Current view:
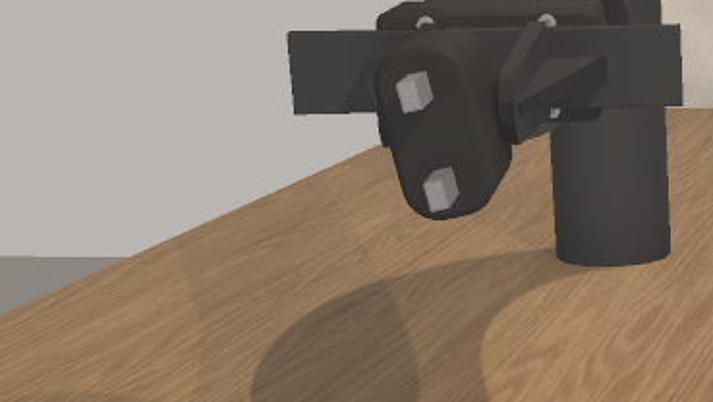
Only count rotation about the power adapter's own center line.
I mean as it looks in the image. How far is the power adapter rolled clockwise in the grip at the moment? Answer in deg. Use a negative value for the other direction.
-11
